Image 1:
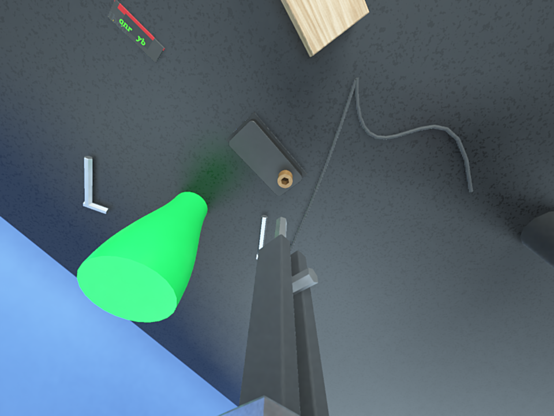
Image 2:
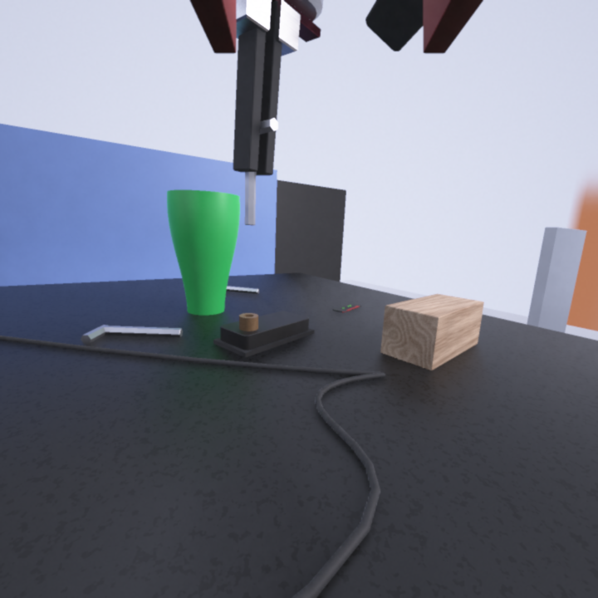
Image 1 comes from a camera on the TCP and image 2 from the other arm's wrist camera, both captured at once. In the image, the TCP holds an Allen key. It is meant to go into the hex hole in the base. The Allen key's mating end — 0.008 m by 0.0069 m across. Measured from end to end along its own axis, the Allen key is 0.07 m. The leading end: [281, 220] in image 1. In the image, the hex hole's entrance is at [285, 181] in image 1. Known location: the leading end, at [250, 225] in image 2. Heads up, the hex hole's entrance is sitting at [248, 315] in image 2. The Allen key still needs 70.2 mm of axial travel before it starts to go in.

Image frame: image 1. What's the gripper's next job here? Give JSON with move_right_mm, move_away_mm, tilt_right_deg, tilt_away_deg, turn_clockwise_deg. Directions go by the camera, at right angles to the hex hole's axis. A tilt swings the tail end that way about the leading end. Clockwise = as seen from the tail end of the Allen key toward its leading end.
{"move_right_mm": 0.1, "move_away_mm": 0.1, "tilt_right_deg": 0, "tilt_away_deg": 0, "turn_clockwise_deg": 0}
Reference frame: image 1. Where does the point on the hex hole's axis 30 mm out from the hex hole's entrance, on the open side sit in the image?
[283, 195]
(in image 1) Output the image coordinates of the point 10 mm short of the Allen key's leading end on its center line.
[281, 228]
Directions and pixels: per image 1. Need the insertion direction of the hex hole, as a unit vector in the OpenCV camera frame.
[0.06, -0.52, 0.85]
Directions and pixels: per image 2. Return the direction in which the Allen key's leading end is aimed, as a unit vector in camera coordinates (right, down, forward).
[-0.04, 0.98, 0.19]
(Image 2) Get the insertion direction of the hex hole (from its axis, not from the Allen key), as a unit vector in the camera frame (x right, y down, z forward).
[-0.04, 0.98, 0.19]
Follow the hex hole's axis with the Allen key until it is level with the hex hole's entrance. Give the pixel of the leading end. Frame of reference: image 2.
[248, 315]
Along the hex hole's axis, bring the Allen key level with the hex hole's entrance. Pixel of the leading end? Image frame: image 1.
[284, 181]
